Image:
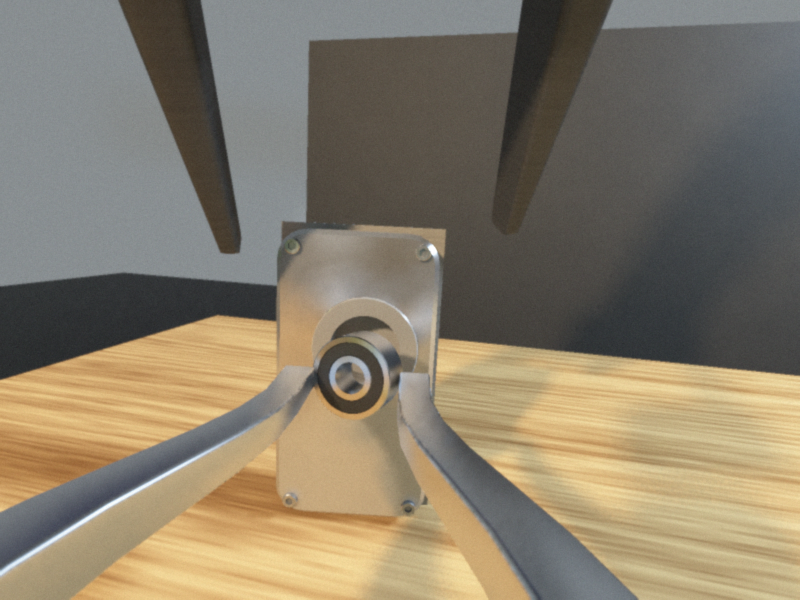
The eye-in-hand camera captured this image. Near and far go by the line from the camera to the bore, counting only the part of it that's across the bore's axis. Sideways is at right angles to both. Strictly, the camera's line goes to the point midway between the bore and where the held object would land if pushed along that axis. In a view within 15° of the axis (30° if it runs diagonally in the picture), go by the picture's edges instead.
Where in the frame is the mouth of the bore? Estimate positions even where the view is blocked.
(364, 350)
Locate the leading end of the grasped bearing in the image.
(364, 370)
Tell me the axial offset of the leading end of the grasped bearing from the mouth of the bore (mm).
19 mm
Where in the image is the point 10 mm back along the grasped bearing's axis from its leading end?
(350, 377)
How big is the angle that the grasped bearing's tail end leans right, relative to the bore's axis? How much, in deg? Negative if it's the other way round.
-17
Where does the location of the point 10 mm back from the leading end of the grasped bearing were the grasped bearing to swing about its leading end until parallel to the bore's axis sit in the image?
(360, 382)
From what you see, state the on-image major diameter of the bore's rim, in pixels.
71 px
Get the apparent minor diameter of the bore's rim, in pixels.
68 px
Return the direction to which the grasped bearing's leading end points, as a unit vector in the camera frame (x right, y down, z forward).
[0.30, -0.05, 0.95]
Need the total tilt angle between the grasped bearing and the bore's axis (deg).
17°
